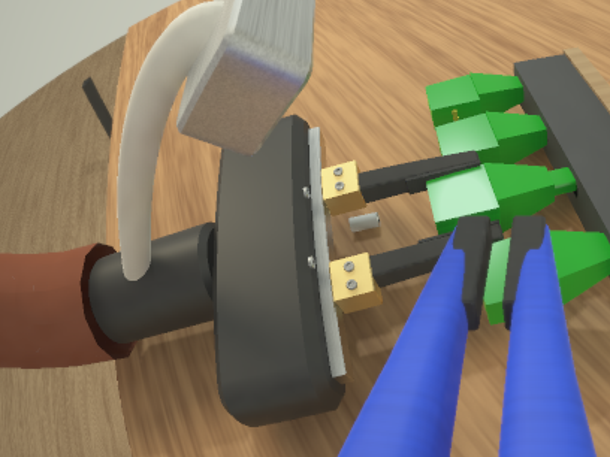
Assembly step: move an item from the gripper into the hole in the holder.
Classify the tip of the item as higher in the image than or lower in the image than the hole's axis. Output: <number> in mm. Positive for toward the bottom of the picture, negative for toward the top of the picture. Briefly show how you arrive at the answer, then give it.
Leading end at (571, 178), hole at (572, 183)
Gap along the axis ≈ 0.1 mm
Pushed straight in, it lands at (572, 178)
Its miss has a component of 4.6 px toward the top of the picture
Scale that way ≈ 2.26 px/mm
Offset = 4.6 / 2.26 = 2.0 mm
=> -2.0
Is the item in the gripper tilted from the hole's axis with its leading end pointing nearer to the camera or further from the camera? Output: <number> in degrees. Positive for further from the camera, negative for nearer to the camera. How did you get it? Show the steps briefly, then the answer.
If it were straight, the item would be seen about 75° from end-on
It's seen about 75° from end-on
Its back end leans 75 - 75 = 0°
=> 0
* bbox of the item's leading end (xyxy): [567, 166, 576, 191]
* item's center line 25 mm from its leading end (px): (517, 191)
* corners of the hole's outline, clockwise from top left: (567, 167), (577, 186), (577, 199), (566, 180)
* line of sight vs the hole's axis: 75°
